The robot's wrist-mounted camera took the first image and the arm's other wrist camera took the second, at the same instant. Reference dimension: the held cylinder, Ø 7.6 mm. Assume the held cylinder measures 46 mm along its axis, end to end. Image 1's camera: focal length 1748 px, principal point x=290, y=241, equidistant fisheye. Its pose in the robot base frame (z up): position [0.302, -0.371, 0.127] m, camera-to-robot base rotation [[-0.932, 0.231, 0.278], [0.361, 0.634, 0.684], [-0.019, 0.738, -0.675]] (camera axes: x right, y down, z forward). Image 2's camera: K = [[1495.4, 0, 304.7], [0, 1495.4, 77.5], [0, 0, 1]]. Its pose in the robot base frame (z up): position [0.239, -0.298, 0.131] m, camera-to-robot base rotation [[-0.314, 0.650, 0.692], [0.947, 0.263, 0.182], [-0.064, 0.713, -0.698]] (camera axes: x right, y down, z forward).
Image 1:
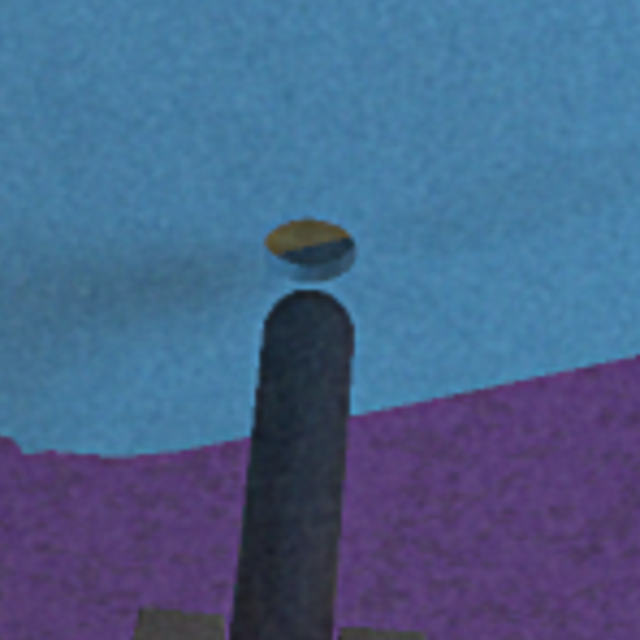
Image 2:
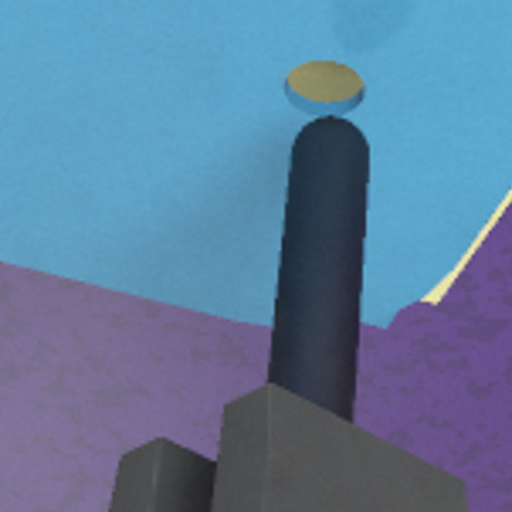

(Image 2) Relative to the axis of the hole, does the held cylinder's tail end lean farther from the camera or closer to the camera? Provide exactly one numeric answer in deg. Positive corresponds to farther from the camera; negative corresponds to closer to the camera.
4
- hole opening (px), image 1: x=309, y=251
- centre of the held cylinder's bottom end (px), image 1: x=311, y=299
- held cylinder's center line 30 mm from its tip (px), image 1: x=282, y=616
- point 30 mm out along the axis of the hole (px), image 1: x=304, y=553
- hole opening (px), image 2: x=324, y=89
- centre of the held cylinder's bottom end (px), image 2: x=333, y=125
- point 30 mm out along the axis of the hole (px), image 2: x=305, y=342
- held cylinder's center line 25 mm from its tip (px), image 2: x=314, y=350
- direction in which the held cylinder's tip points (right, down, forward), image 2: [0.08, -0.76, 0.65]
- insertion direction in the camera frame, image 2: [0.06, -0.71, 0.70]
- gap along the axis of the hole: 0.004 m
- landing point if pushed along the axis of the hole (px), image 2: x=335, y=93
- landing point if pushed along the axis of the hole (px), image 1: x=312, y=261

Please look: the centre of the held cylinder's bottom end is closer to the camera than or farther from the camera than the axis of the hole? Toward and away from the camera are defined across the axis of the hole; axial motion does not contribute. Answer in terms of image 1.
farther
